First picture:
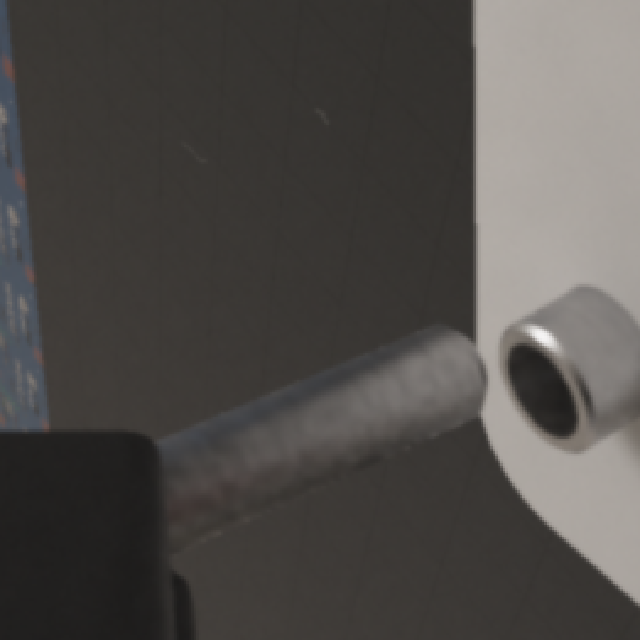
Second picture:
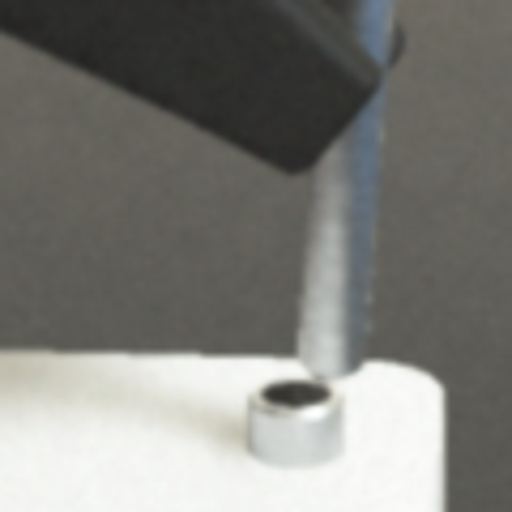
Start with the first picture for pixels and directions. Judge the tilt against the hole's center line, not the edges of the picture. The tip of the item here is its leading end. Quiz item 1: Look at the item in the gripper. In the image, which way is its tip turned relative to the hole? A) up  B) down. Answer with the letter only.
B

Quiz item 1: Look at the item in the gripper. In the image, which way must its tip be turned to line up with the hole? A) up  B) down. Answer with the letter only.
A

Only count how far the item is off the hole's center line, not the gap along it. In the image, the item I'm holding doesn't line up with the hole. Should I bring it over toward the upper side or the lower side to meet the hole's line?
lower

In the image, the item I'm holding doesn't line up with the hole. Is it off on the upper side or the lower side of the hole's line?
upper

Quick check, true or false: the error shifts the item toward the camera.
False

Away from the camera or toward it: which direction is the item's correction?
Toward the camera.
